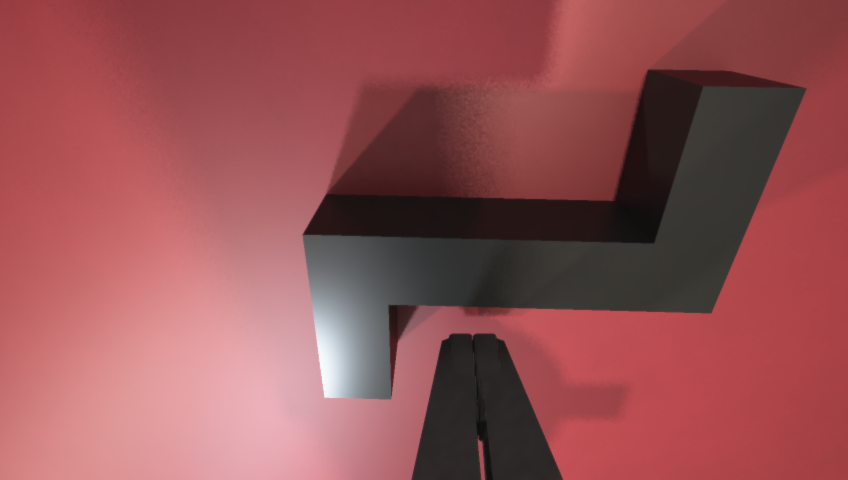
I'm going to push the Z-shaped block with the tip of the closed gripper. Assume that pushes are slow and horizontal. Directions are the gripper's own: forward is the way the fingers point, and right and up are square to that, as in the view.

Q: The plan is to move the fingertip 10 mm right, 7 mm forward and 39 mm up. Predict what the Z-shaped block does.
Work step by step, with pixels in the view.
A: The push goes from (471, 344) to (518, 224).
In the view, it goes mostly up.
The center of mass is at (507, 250). Projected to the push's height, it's at (505, 244).
The push's line passes through the center of mass.
Pushing up, through the center of mass, slides it with almost no turn.
Answer: It slides along with almost no turn.

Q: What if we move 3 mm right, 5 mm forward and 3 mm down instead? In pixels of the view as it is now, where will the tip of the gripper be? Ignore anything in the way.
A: (481, 336)

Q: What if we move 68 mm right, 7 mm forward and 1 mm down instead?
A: (690, 327)

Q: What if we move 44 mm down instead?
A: (466, 420)

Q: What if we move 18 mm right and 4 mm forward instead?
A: (530, 334)
